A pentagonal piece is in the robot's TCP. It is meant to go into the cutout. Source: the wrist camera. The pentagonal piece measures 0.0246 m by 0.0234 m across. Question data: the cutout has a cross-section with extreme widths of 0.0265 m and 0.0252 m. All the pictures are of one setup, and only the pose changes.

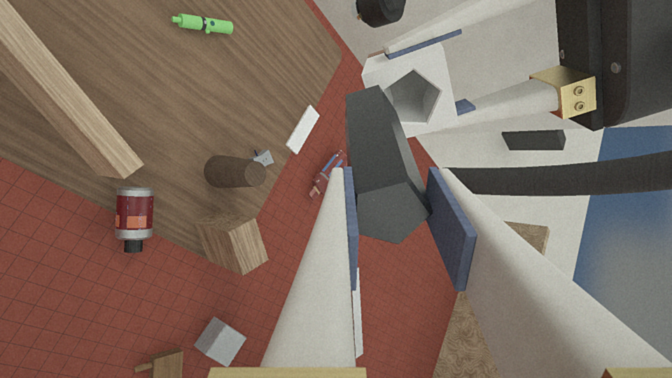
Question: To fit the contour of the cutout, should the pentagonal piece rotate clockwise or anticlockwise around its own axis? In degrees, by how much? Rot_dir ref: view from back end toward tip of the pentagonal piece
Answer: anticlockwise, 20 degrees
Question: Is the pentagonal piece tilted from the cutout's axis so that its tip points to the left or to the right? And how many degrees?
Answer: left, 8 degrees

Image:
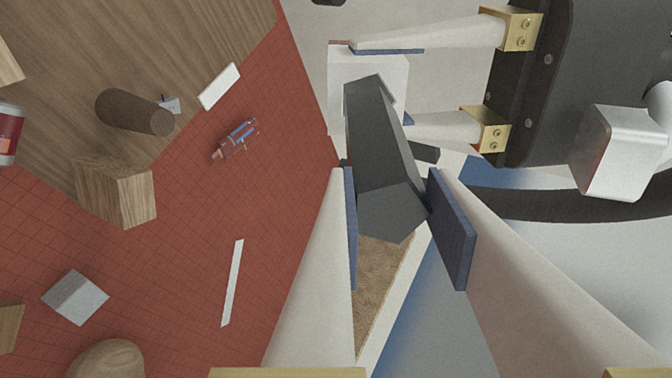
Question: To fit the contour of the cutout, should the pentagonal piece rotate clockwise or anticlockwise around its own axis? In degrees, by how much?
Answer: 0 degrees
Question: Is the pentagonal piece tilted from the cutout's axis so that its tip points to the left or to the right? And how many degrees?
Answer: 0 degrees

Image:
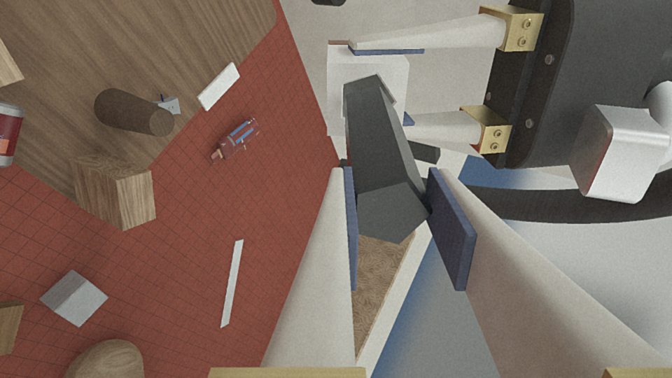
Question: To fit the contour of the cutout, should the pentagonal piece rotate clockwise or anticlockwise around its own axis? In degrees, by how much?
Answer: 0 degrees
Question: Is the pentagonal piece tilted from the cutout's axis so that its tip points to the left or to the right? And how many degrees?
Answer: 0 degrees
